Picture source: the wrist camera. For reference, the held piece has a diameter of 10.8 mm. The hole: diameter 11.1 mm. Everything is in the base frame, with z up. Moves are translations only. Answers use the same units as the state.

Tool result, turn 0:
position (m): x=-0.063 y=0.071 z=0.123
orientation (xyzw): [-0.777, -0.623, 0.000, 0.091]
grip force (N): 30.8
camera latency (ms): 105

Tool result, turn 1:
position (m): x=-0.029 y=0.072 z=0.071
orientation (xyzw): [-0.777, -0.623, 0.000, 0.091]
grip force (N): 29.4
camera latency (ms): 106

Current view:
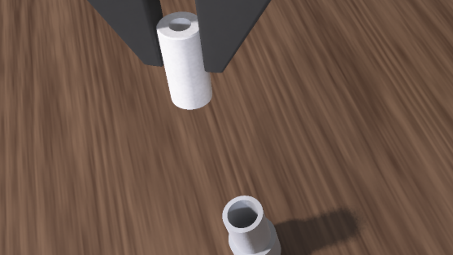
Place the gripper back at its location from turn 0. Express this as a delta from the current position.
x=-0.034 y=-0.001 z=0.052
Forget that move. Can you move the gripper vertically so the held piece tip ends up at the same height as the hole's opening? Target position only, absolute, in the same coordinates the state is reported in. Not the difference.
x=-0.029 y=0.072 z=0.013
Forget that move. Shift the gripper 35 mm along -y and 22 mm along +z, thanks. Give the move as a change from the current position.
x=0.000 y=-0.035 z=0.022
